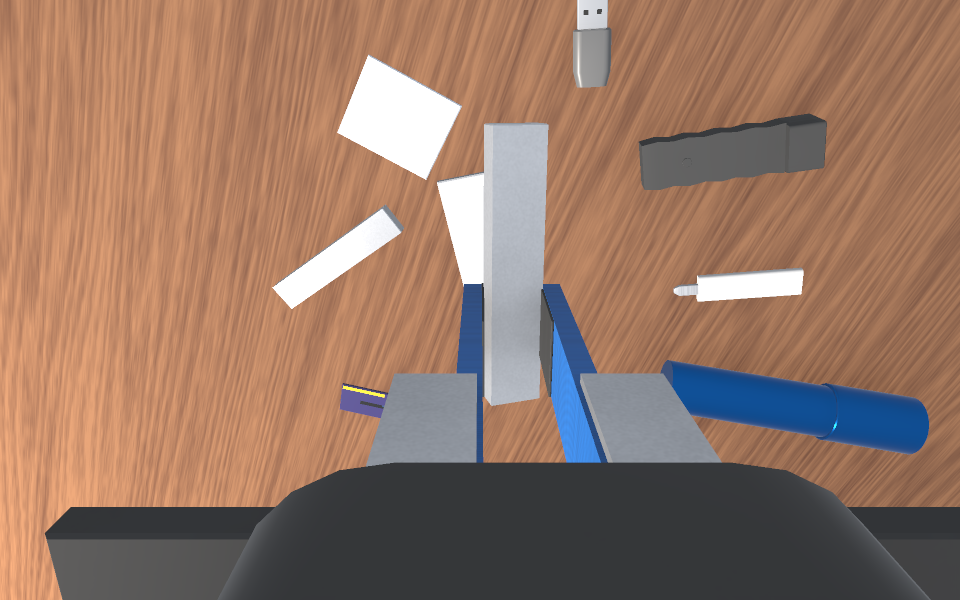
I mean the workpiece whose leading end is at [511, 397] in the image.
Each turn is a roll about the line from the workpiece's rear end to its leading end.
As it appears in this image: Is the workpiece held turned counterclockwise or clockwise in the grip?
Counterclockwise
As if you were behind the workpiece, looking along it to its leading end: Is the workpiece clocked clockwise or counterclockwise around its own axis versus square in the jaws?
Counterclockwise
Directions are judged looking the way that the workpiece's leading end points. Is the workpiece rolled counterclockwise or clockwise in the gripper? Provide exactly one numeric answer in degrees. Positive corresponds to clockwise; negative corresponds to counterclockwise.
-18.5
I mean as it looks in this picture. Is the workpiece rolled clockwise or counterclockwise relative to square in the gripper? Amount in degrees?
Counterclockwise, 18.5°
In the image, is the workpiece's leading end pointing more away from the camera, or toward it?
Away
